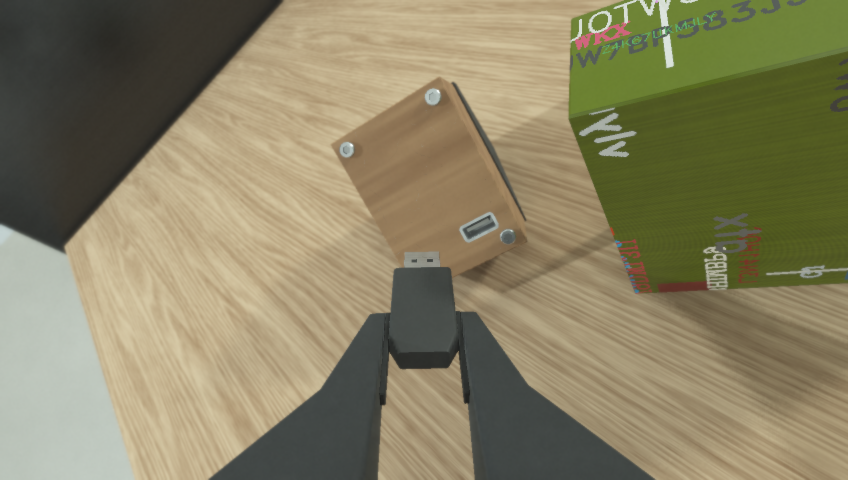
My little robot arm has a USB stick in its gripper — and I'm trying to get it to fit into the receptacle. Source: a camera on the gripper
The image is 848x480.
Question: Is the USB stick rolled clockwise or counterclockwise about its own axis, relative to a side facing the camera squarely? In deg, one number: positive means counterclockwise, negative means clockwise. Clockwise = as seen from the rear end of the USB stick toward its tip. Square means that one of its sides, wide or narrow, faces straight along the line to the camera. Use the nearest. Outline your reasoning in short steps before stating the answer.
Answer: Across its tip, its midline runs from (404, 257) to (439, 256)
Square to the camera, that would run from (404, 257) to (439, 256)
So it's rolled about 0°
=> 0

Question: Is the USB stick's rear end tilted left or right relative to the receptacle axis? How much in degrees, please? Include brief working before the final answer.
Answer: Tip at (422, 256)
30 mm back along its center line: (423, 313)
If it were straight, that would be at (403, 286)
The difference has a component of 18.7 px right
At about 3.42 px/mm, that's 18.7 / 3.42 = 5.5 mm
Its rear end leans asin(5.5 / 30) = 11° that way, so its tip points left
=> 11° right

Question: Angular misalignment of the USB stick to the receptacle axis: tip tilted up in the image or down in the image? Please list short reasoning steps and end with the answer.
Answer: Tip at (422, 256)
30 mm back along its center line: (423, 313)
If it were straight, that would be at (403, 286)
The difference has a component of 27.5 px down in the image
At about 3.25 px/mm, that's 27.5 / 3.25 = 8.5 mm
Its rear end leans asin(8.5 / 30) = 16° that way, so its tip points up in the image
=> up

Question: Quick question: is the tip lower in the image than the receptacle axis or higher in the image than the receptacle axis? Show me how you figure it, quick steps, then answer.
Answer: Tip at (422, 256), receptacle at (478, 227)
Gap along the axis ≈ 27.1 mm
Pushed straight in, it lands at (434, 237)
Its miss has a component of 12.2 px down in the image
Scale that way ≈ 2.44 px/mm
Offset = 12.2 / 2.44 = 5.0 mm
=> lower

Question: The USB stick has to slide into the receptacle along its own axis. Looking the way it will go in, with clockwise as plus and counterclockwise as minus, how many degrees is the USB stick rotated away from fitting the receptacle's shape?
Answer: +30°

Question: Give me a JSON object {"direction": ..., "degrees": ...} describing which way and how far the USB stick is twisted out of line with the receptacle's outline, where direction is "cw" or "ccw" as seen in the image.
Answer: {"direction": "cw", "degrees": 30}
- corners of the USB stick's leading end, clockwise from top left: (404, 251), (439, 251), (439, 262), (404, 262)
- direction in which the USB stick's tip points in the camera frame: [-0.01, -0.52, 0.86]
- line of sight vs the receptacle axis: 13°
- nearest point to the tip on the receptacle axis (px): (473, 245)
